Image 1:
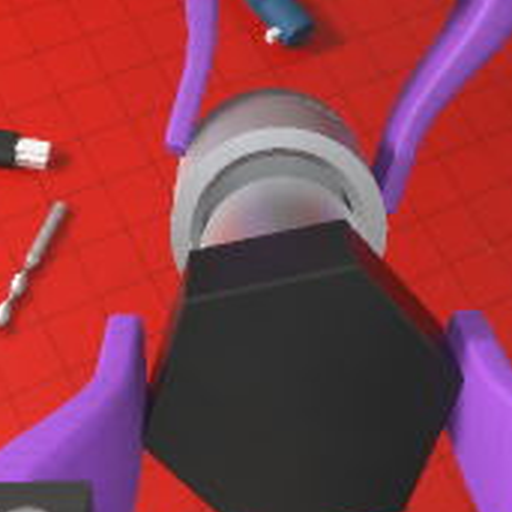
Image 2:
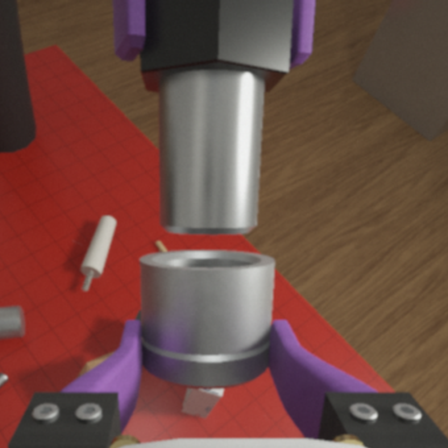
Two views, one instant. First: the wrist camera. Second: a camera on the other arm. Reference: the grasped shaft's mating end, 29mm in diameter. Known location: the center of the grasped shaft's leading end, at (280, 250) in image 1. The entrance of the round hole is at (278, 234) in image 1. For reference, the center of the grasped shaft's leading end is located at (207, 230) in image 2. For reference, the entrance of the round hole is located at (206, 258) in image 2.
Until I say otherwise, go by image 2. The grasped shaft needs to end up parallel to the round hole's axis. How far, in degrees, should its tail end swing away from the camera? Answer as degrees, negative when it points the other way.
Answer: 0

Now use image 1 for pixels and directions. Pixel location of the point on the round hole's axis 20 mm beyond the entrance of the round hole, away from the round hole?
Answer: (284, 275)

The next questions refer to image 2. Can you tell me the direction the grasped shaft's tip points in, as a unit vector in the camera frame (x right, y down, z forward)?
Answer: [-0.01, 0.96, 0.27]

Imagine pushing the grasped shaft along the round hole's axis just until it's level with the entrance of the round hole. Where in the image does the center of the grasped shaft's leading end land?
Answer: (206, 258)

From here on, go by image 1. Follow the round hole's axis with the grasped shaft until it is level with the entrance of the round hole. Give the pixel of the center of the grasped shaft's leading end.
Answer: (278, 234)
